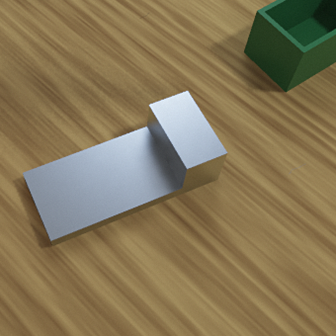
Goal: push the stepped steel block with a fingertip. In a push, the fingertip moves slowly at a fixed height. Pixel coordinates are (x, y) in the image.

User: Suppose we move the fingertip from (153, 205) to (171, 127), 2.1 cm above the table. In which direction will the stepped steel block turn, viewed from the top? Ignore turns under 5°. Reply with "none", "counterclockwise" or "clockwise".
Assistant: counterclockwise

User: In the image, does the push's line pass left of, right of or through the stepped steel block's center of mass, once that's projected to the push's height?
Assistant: Right of it

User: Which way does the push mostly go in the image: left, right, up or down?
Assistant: up
